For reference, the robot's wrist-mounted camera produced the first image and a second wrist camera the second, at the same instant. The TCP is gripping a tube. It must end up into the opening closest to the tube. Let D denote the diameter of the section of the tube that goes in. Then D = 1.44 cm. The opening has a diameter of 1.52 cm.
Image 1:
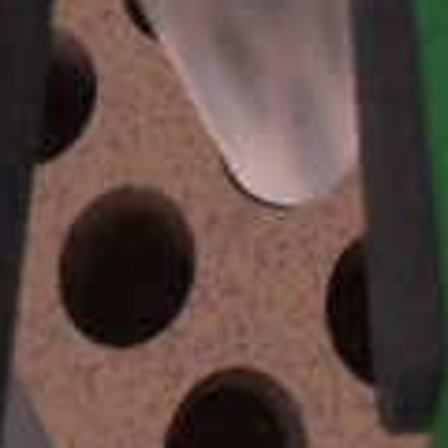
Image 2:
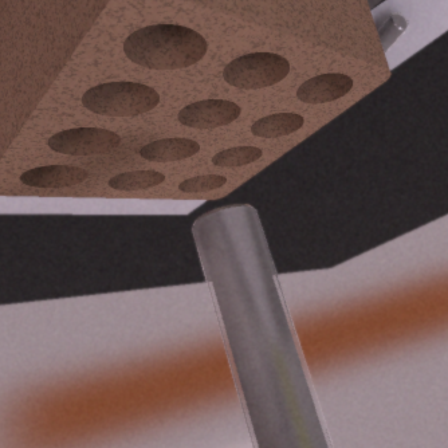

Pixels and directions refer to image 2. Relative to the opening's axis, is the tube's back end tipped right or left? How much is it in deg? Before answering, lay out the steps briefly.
Leading end at [223, 216]
30 mm back along its center line: [262, 345]
If it were straight, that would be at [248, 350]
The difference has a component of 15.4 px right
At about 5.07 px/mm, that's 15.4 / 5.07 = 3.0 mm
Its back end leans asin(3.0 / 30) = 6° that way, so its leading end points left
Final answer: right, 6°
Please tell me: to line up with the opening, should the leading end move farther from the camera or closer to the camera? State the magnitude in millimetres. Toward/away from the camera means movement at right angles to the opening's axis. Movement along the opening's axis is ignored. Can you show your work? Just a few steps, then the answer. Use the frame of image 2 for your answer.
Leading end at [223, 216], opening at [209, 114]
Gap along the axis ≈ 28.6 mm
Pushed straight in, it lands at [204, 108]
Its miss has a component of 7.1 px closer to the camera
Scale that way ≈ 1.95 px/mm
Offset = 7.1 / 1.95 = 3.6 mm
Final answer: farther, 3.6 mm
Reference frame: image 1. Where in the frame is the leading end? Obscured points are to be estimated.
[292, 122]
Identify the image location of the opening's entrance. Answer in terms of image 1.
[282, 132]
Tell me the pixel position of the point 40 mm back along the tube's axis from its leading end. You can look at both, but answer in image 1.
[263, 24]
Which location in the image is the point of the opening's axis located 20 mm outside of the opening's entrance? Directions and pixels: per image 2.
[223, 186]
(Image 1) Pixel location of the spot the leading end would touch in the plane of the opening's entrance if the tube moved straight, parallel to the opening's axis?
[279, 170]
